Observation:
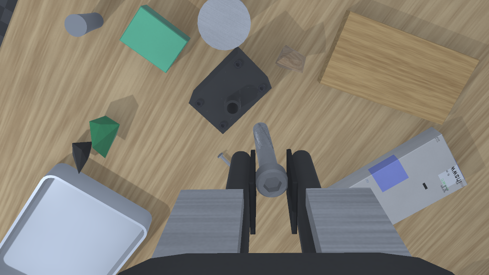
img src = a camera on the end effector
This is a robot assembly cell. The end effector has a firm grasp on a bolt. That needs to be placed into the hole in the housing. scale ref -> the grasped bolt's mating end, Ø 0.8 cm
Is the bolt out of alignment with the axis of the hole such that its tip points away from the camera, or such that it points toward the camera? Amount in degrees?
1.6° toward
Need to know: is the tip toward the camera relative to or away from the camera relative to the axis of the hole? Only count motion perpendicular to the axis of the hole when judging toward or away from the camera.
toward
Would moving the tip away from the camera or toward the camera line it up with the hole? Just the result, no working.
away
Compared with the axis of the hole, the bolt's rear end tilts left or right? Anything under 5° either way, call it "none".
none
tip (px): (260, 129)
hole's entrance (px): (232, 108)
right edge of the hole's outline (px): (238, 107)
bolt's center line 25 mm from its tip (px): (265, 150)
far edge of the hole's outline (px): (233, 113)
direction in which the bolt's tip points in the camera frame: [-0.05, -0.41, 0.91]
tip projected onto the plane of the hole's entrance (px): (252, 87)
